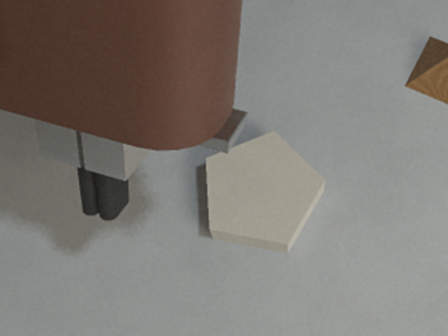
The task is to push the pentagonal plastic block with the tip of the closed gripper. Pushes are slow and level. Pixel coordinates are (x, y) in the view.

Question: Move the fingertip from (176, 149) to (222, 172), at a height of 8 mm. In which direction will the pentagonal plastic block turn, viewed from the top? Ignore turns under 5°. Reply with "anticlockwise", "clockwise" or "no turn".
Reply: no turn
